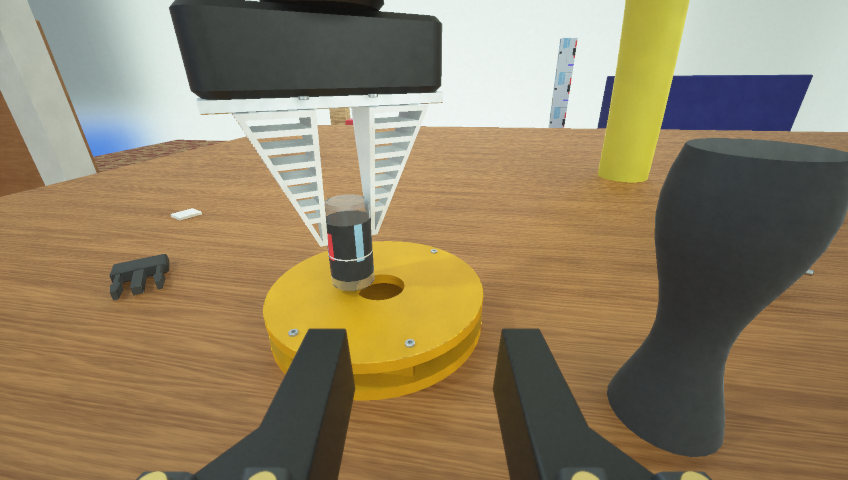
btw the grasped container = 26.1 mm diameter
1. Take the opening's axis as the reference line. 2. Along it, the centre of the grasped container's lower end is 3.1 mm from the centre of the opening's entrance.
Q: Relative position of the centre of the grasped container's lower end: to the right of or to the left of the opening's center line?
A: left

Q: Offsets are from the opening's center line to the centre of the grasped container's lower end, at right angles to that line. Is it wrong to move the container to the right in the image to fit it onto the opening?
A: No
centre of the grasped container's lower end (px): [353, 282]
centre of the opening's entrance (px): [380, 286]
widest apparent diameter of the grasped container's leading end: 36 px
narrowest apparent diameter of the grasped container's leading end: 18 px
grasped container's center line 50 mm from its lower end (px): [346, 206]
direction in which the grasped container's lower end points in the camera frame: [0.00, 0.91, 0.41]
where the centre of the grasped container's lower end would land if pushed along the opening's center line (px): [354, 286]
